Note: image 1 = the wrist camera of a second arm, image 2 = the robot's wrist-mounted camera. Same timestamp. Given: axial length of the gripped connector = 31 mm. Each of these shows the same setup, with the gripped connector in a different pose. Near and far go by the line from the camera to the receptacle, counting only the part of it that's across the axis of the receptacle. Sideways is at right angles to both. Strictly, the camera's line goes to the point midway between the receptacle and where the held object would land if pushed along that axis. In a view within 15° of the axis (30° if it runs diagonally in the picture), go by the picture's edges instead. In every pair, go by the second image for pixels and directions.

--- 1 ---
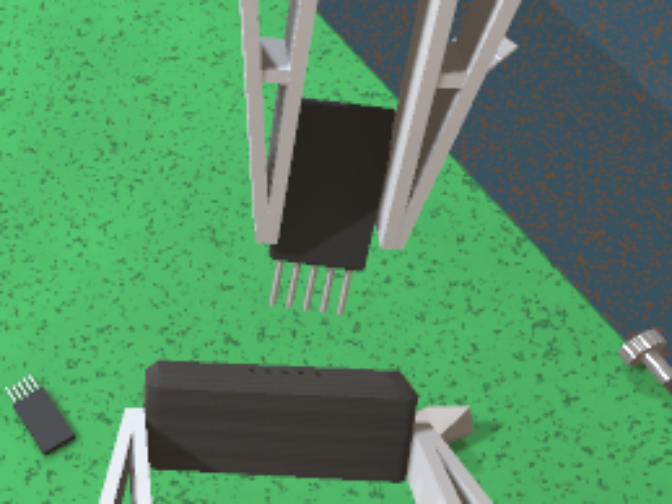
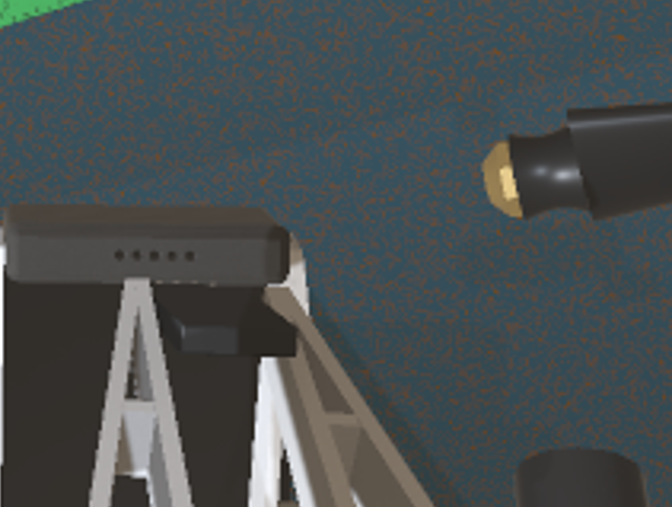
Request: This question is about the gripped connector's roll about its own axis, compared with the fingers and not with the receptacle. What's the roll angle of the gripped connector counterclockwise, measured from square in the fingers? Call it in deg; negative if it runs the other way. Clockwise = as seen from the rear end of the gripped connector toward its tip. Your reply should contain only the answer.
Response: 0

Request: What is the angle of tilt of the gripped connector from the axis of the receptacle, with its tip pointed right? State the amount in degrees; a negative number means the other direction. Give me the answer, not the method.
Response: -6

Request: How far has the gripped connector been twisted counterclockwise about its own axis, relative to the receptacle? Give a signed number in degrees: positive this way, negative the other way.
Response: -2
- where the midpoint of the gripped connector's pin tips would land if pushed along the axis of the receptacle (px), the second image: (165, 266)

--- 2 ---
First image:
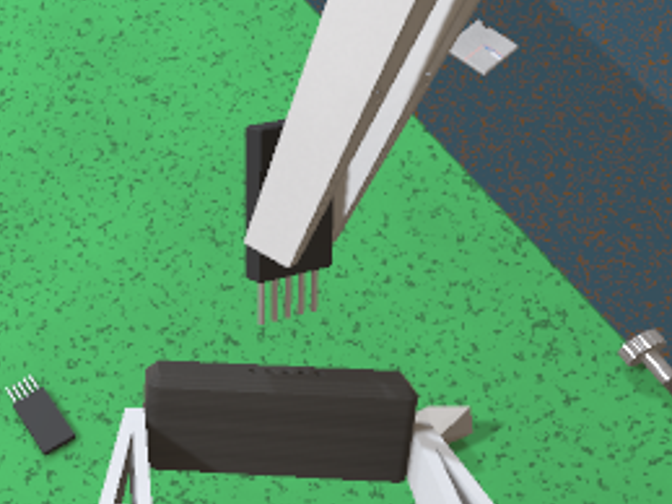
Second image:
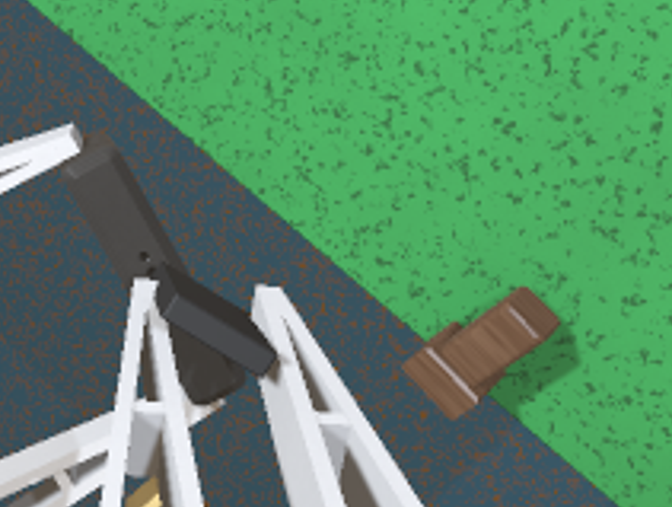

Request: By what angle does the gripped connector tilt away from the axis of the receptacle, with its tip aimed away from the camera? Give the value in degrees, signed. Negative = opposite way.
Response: 5

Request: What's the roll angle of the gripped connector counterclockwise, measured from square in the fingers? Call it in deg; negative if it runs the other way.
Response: -29

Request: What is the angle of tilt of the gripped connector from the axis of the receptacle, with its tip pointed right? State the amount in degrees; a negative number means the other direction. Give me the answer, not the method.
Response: 1

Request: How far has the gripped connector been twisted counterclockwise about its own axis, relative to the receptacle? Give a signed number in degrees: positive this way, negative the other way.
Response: 29
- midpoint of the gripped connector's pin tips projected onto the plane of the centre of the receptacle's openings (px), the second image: (184, 274)

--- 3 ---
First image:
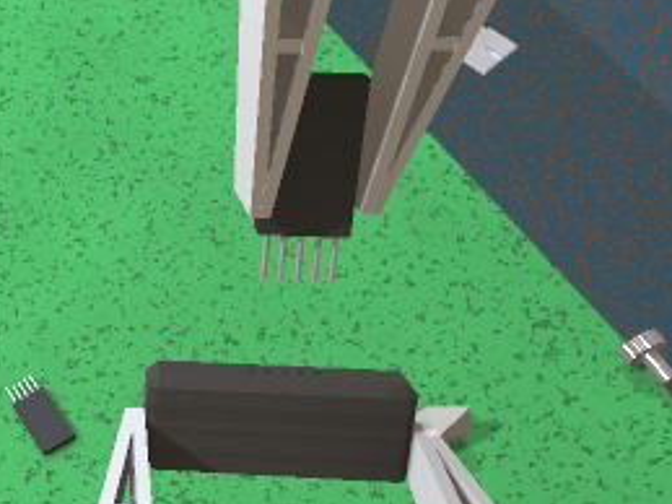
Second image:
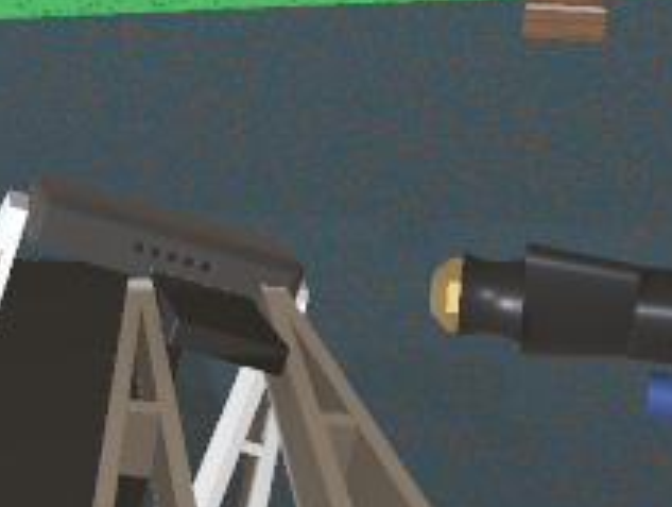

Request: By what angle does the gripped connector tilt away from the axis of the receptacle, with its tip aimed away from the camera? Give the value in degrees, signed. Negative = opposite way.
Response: 0

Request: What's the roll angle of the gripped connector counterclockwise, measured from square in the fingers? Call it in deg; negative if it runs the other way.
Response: -13

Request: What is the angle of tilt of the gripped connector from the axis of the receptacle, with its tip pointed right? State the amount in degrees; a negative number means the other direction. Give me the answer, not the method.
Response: 0

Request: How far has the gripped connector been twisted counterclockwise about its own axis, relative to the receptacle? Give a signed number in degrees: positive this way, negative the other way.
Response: 0
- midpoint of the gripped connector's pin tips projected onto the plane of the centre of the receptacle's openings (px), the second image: (173, 256)

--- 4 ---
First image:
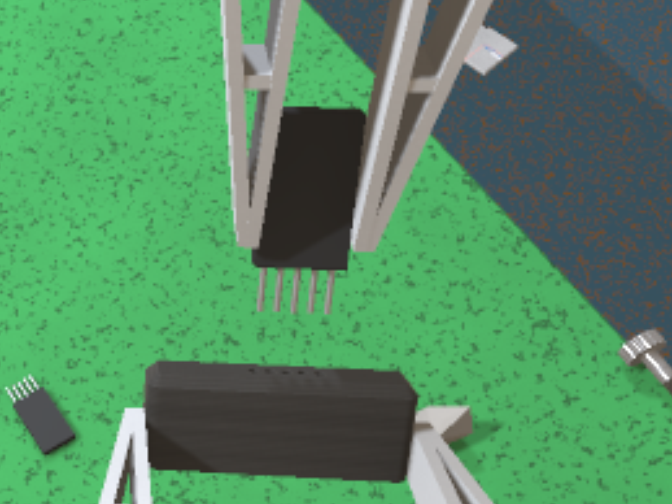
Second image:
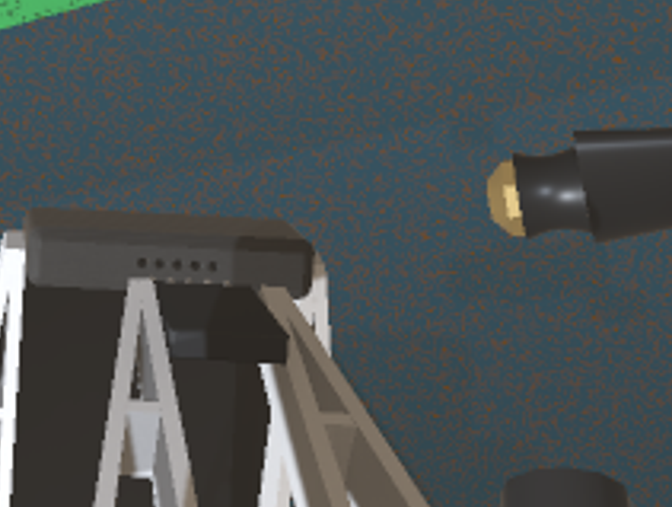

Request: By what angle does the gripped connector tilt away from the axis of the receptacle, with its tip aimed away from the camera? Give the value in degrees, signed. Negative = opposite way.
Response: 0

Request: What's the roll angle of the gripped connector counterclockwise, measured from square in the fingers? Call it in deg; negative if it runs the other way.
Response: 0

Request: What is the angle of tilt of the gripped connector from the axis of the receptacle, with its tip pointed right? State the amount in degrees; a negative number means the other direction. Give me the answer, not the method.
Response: 0

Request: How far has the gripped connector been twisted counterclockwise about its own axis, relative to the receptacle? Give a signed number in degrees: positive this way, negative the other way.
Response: 0
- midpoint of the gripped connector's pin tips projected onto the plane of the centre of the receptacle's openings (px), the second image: (178, 265)
